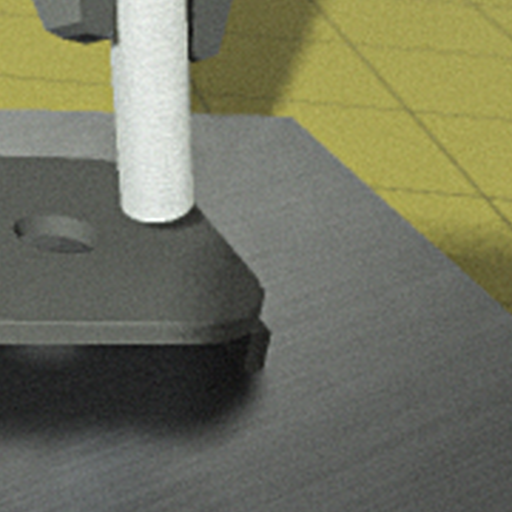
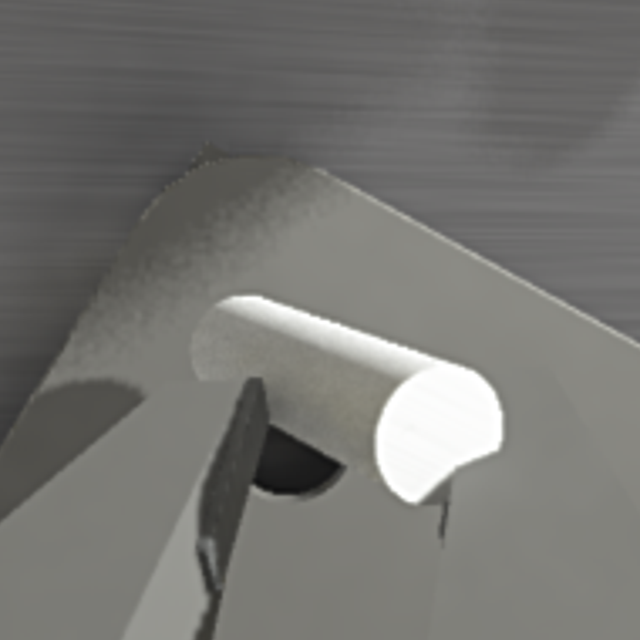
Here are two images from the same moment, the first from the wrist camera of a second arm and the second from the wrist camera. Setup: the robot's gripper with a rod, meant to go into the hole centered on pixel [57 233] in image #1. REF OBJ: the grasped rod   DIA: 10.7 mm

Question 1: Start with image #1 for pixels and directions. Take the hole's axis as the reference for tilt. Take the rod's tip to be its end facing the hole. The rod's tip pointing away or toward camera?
away

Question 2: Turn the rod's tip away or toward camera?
toward

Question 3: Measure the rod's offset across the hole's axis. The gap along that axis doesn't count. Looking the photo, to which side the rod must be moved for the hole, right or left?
Left

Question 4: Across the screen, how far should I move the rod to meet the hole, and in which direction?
13.9 mm to the left

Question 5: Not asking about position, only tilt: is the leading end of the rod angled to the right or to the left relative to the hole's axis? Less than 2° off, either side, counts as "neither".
Right

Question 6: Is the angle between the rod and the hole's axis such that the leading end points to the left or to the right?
Right

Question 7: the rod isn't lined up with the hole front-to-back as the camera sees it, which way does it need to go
back, away from the camera

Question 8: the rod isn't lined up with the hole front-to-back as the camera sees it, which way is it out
forward, toward the camera
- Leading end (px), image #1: [156, 201]
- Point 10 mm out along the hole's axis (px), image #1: [67, 175]
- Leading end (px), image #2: [240, 345]
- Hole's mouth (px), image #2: [293, 442]
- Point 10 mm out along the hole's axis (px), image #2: [300, 462]
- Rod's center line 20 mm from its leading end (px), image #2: [311, 377]
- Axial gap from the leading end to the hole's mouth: 9.5 mm
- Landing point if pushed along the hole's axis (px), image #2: [238, 332]
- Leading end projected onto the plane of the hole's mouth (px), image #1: [146, 257]

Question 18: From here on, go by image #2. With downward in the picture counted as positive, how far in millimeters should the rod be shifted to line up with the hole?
+12.9 mm
